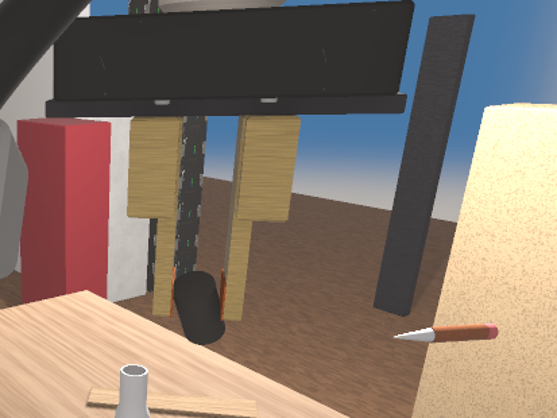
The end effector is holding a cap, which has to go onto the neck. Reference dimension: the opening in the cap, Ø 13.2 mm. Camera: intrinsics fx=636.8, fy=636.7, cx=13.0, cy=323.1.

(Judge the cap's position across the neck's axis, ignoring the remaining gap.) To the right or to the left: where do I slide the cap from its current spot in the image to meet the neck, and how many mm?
To the left, 28 mm

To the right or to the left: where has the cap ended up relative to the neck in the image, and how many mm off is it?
To the right, 28 mm

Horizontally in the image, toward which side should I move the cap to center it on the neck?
The left.

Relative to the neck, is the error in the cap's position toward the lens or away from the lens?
Toward the lens

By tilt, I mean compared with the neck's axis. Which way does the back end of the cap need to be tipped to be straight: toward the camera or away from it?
The back end needs to be tipped away from the camera.

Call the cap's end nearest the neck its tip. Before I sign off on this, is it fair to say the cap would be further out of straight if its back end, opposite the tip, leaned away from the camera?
No

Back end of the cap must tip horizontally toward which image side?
Right
